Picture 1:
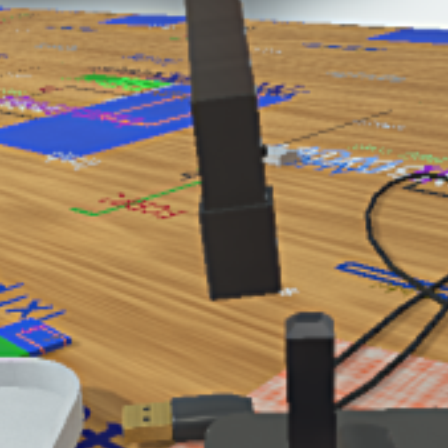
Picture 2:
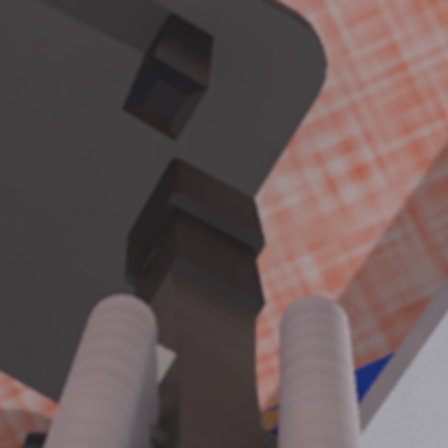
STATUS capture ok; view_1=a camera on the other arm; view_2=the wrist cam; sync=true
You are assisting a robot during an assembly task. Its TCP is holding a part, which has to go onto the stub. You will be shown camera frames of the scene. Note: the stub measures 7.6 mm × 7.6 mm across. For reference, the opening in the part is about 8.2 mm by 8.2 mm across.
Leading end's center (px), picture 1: (245, 285)
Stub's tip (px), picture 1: (309, 317)
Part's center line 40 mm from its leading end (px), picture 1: (216, 28)
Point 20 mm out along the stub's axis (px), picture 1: (306, 189)
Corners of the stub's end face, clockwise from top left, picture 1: (295, 312), (321, 311), (322, 321), (296, 322)
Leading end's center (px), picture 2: (192, 219)
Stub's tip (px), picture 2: (164, 101)
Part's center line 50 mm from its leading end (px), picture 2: (205, 407)
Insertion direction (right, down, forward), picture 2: [-0.01, -0.11, 0.99]
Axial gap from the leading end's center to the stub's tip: 1.9 mm
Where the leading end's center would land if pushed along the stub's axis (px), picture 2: (192, 214)
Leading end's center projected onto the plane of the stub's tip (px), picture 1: (246, 296)
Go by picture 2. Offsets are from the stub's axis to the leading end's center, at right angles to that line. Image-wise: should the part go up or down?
Up
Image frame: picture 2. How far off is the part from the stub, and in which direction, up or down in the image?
13.8 mm down
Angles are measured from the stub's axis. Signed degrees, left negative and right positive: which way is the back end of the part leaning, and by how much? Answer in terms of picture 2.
+3.0°
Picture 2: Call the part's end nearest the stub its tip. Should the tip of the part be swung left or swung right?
It should be swung right.
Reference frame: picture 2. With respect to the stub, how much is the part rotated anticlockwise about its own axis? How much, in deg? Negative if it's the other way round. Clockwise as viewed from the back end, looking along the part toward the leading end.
+1.5
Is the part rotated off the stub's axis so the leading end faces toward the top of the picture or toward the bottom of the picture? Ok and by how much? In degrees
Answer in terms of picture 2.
Up, 1.7°
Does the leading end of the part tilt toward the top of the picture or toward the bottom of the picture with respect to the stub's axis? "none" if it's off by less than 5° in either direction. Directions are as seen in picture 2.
none
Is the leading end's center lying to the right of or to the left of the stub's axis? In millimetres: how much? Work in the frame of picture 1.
Left, 9.8 mm
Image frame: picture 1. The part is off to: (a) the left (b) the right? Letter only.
a
